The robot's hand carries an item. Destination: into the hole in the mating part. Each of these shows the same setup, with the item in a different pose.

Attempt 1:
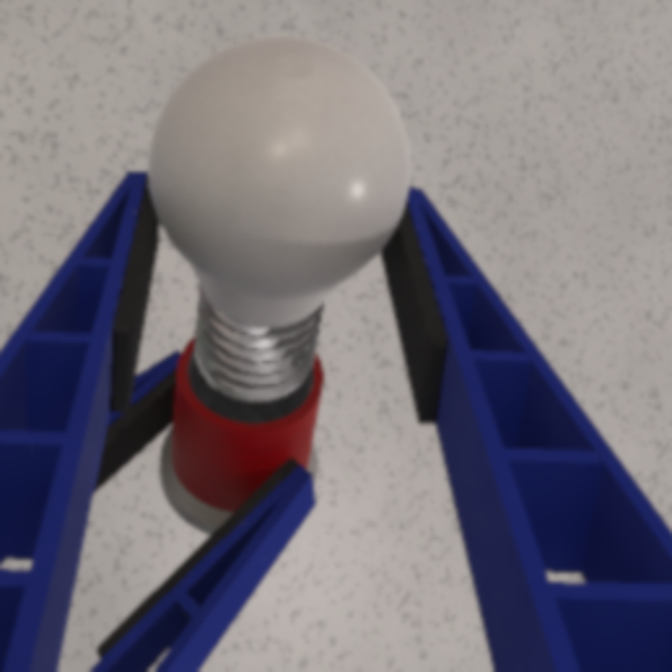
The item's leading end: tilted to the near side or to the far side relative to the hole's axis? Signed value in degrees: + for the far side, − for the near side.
5.9
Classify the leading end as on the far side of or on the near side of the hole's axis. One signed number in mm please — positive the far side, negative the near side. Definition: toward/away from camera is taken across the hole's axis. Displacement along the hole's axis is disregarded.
-4.7
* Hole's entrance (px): [251, 371]
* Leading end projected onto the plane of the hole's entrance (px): [248, 397]

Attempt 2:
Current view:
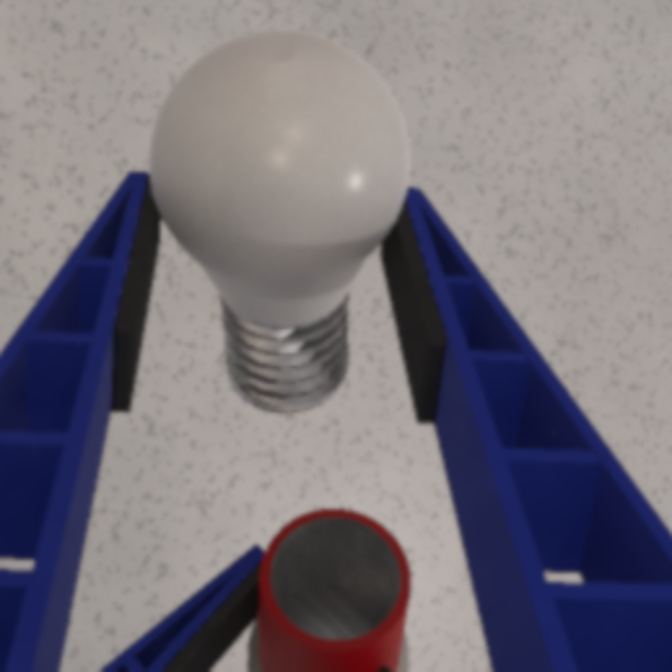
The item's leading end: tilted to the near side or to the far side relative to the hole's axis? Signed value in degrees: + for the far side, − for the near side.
0.5
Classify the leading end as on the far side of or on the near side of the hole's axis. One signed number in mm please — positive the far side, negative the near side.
11.9
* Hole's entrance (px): [335, 575]
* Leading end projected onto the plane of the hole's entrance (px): [280, 496]

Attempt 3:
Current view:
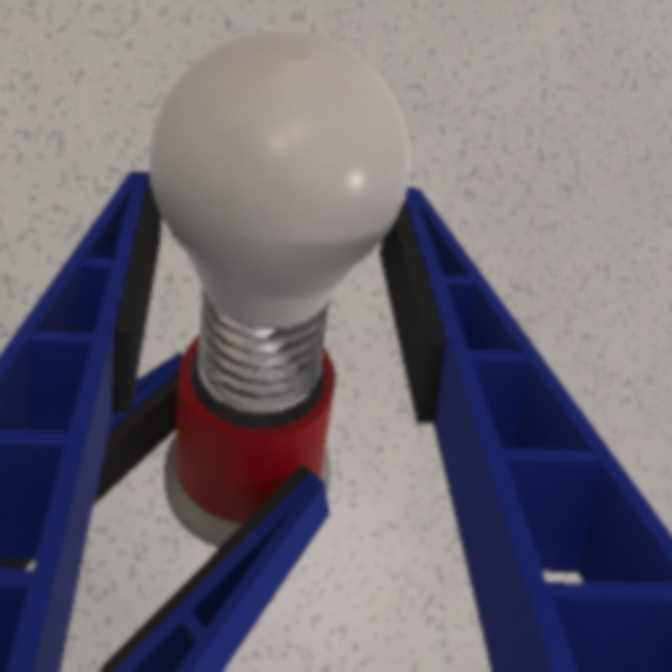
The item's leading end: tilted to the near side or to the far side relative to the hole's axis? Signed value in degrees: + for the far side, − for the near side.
0.0
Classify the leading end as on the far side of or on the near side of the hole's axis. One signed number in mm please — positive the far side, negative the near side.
0.0
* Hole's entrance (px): [257, 373]
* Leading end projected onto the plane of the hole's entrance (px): [257, 373]

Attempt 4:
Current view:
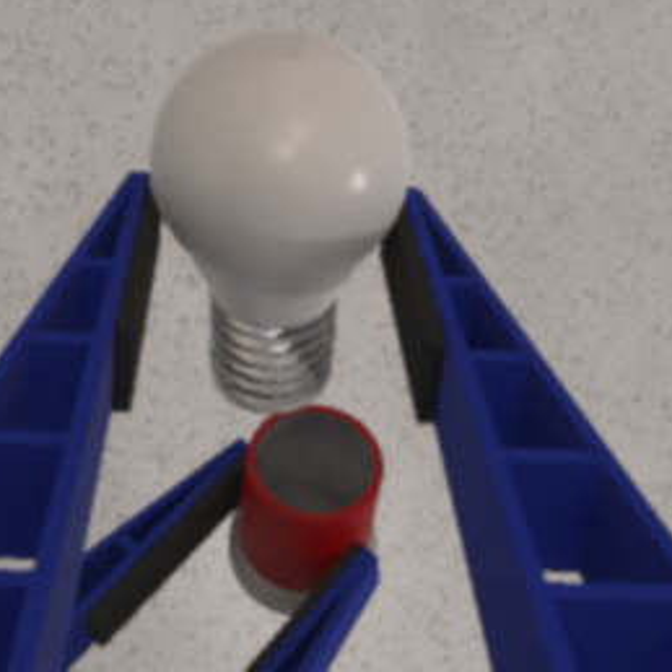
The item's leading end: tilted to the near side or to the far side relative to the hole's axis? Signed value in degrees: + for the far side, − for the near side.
0.2
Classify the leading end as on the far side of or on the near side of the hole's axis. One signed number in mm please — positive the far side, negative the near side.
-7.2
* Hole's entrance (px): [315, 460]
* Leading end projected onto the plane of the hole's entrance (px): [256, 493]

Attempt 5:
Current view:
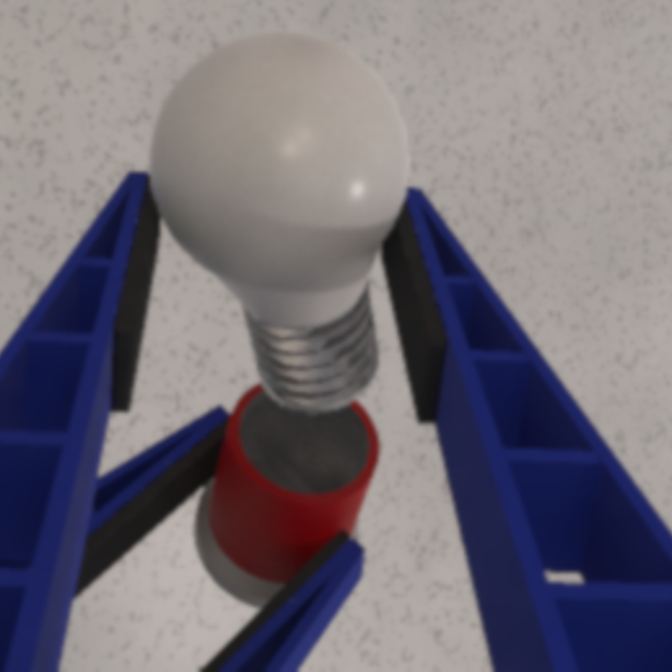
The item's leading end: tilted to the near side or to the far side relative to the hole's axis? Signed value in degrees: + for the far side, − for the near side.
5.3
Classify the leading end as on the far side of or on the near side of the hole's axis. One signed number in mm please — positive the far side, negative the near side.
3.1
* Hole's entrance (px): [304, 435]
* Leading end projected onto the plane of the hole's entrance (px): [303, 416]

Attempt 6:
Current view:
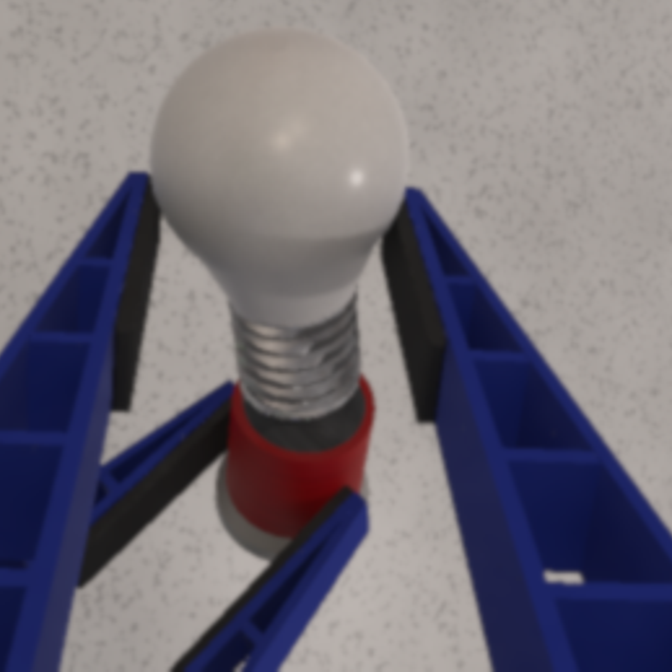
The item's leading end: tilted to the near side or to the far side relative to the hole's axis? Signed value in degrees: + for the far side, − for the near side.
-2.0
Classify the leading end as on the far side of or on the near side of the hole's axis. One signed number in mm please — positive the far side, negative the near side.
-8.8
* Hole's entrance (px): [304, 400]
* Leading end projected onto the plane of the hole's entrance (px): [290, 448]

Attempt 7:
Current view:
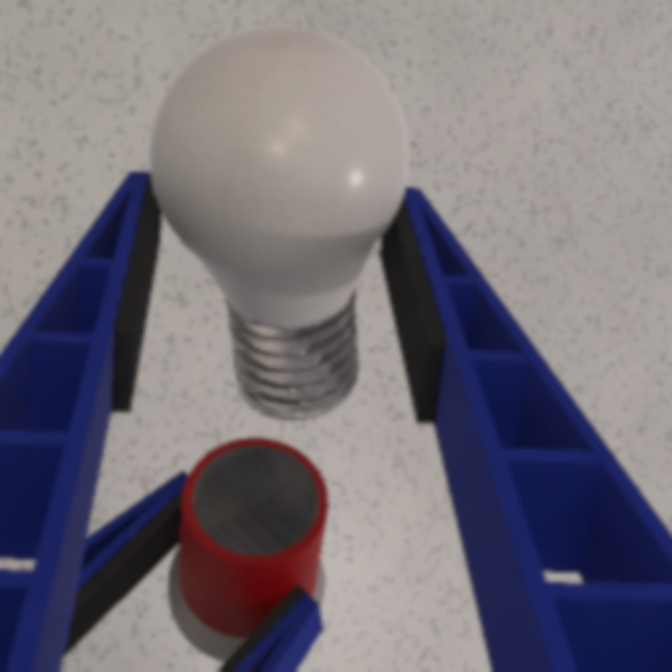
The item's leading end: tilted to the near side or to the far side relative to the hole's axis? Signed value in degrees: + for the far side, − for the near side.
-2.4
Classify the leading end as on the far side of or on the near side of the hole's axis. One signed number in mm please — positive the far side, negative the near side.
0.6
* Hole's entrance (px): [256, 497]
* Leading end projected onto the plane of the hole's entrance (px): [281, 497]

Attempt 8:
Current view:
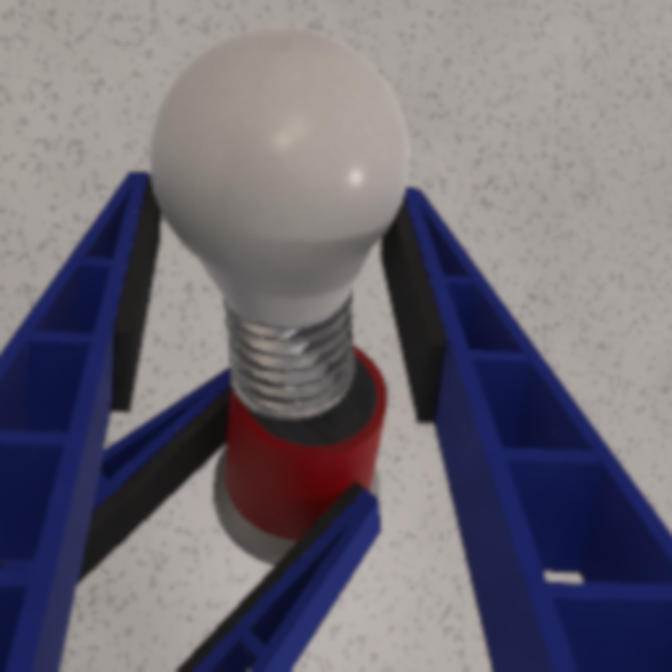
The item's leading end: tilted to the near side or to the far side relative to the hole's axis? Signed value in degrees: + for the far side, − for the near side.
-1.9
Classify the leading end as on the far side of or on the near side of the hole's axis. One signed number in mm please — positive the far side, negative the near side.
-0.3
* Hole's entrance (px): [310, 389]
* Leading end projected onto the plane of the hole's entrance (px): [290, 388]
